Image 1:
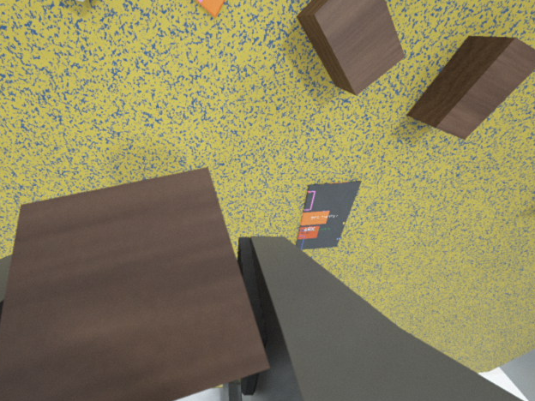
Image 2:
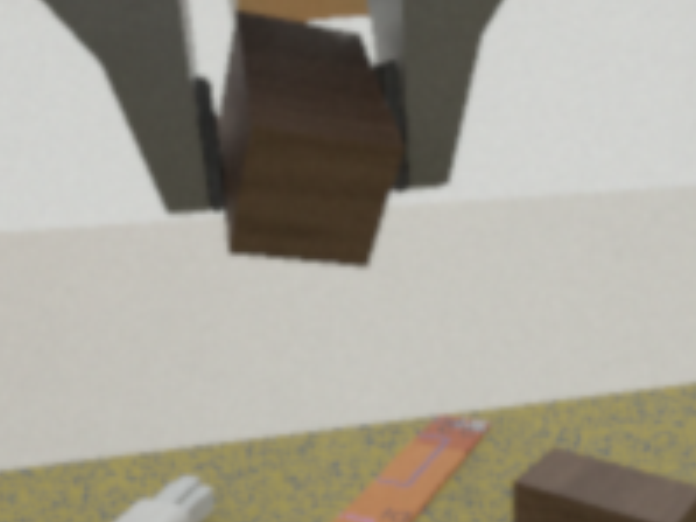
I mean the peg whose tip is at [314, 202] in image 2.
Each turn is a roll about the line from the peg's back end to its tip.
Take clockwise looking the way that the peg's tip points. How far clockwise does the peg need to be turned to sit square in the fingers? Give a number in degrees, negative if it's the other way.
15
